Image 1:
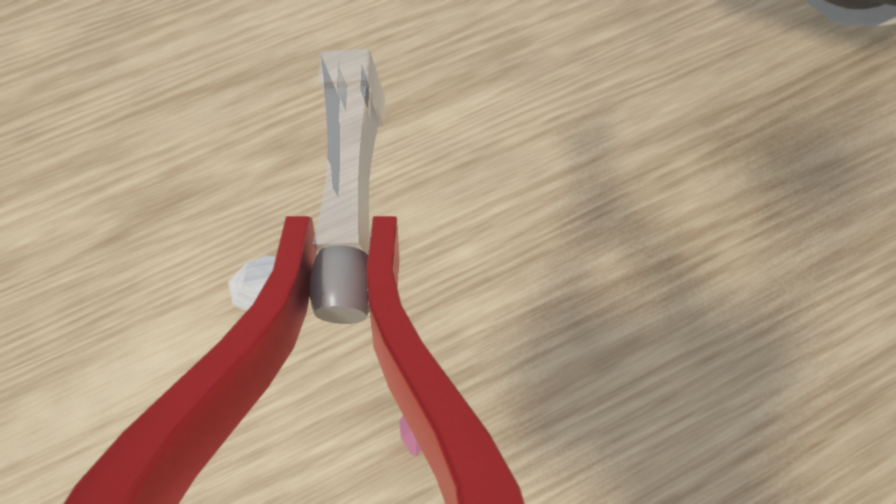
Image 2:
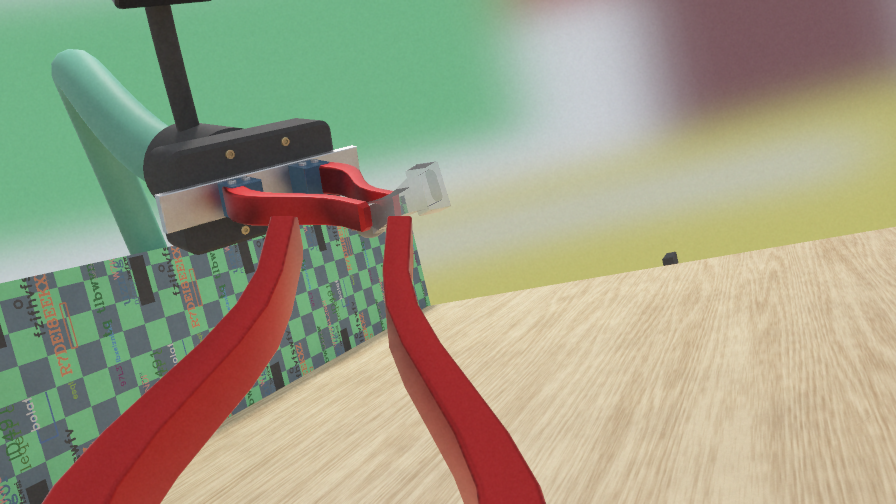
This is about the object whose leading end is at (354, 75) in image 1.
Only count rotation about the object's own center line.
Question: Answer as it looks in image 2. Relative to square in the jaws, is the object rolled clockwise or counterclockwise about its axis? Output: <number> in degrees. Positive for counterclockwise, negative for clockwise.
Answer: -6

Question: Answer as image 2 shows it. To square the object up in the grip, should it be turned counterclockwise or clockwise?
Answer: Counterclockwise

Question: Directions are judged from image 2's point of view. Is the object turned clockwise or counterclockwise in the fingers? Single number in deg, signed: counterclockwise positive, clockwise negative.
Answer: -6
